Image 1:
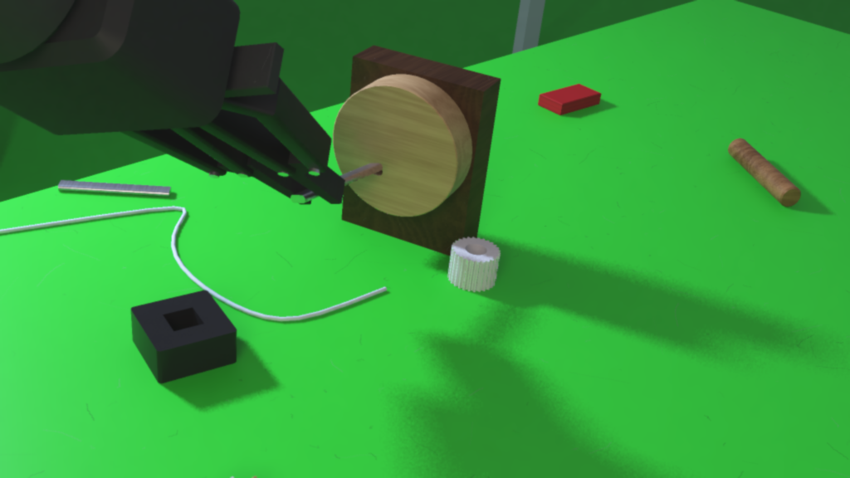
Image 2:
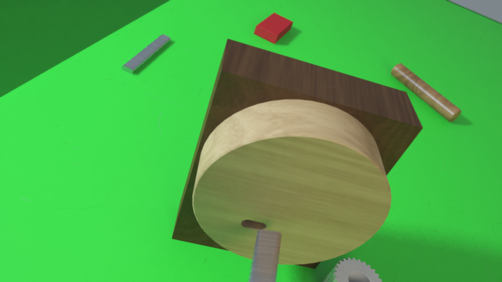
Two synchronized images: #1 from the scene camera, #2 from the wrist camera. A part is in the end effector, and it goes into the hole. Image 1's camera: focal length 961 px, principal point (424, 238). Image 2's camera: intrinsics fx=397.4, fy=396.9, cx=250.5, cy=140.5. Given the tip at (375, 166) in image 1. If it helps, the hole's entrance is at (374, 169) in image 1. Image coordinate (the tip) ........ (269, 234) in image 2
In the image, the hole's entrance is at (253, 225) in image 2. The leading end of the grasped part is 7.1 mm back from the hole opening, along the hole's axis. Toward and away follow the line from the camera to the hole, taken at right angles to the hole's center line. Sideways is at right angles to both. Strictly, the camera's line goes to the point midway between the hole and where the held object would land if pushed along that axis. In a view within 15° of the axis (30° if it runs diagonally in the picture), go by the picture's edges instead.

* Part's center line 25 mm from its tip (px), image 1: (345, 179)
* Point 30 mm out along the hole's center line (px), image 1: (344, 191)
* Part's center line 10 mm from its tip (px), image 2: (265, 256)
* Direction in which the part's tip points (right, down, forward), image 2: [0.15, -0.55, 0.82]
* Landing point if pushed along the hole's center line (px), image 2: (269, 218)
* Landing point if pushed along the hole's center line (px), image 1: (382, 161)
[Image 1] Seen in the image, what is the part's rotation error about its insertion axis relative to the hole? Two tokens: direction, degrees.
anticlockwise 18
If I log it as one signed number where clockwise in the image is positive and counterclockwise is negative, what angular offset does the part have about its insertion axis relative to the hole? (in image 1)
-18°
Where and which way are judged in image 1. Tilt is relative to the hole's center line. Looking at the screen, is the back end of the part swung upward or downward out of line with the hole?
upward
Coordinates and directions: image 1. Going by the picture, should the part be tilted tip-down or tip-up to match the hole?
tip-up
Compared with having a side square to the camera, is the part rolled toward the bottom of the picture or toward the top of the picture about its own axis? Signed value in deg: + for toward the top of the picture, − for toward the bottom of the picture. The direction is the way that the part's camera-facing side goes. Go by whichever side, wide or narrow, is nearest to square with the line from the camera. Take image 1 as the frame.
-19
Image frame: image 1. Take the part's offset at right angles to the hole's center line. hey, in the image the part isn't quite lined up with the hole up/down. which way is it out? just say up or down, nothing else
up
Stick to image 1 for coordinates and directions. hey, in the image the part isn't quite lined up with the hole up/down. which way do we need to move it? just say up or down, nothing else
down
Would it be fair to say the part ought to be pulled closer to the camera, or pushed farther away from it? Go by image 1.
pushed
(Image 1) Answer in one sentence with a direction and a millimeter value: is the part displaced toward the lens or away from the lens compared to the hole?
It is displaced 7 mm toward the lens.
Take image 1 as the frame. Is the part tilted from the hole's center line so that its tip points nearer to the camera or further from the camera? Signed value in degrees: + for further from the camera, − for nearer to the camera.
-2
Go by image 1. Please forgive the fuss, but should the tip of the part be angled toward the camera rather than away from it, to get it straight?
No
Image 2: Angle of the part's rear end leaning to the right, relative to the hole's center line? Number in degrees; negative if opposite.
-7
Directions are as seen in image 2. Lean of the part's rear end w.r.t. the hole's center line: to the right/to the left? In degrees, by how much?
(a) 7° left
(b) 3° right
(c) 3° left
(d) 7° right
a
